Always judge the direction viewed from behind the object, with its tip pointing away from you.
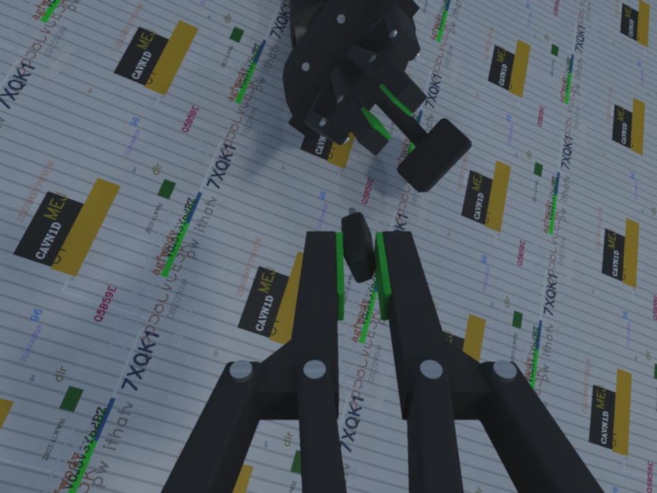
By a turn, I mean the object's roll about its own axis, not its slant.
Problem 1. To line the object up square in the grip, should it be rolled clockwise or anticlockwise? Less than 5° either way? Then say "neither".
clockwise
